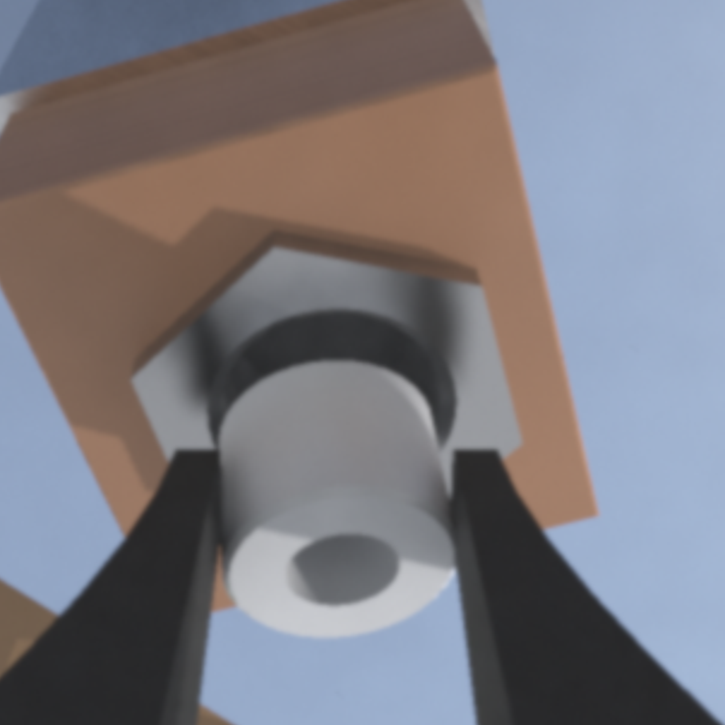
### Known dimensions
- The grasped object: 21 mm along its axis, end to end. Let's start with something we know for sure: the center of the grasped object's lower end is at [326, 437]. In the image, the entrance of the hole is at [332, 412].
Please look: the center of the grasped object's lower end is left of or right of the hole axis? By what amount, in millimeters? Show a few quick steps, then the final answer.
Leading end at [326, 437], hole at [332, 412]
Gap along the axis ≈ 2.2 mm
Pushed straight in, it lands at [325, 427]
Its miss has a component of 8.4 px left
Scale that way ≈ 7.23 px/mm
Offset = 8.4 / 7.23 = 1.2 mm
Final answer: 1.2 mm left

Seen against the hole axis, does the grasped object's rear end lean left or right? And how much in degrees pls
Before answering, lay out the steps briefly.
Leading end at [326, 437]
20 mm back along its center line: [341, 565]
If it were straight, that would be at [335, 550]
The difference has a component of 4.9 px right
At about 8.24 px/mm, that's 4.9 / 8.24 = 0.6 mm
Its rear end leans asin(0.6 / 20) = 2° that way, so its leading end points left
Final answer: 2° right

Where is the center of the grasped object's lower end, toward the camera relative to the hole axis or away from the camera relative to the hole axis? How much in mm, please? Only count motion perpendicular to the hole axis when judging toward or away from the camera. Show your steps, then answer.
Leading end at [326, 437], hole at [332, 412]
Gap along the axis ≈ 2.2 mm
Pushed straight in, it lands at [325, 427]
Its miss has a component of 13.9 px away from the camera
Scale that way ≈ 5.67 px/mm
Offset = 13.9 / 5.67 = 2.5 mm
Final answer: 2.5 mm away

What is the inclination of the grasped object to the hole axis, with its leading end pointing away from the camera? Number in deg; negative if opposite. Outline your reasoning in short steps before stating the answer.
If it were straight, the grasped object would be seen about 41° from end-on
It's seen about 49° from end-on
Its rear end leans 49 - 41 = 8° away from the camera, so its leading end points toward the camera
Final answer: -8
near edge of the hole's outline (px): [325, 321]
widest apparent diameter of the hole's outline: 221 px
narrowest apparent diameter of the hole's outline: 173 px
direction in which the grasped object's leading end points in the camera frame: [-0.10, -0.55, 0.83]
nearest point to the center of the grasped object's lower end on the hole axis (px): [333, 423]
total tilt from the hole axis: 8°
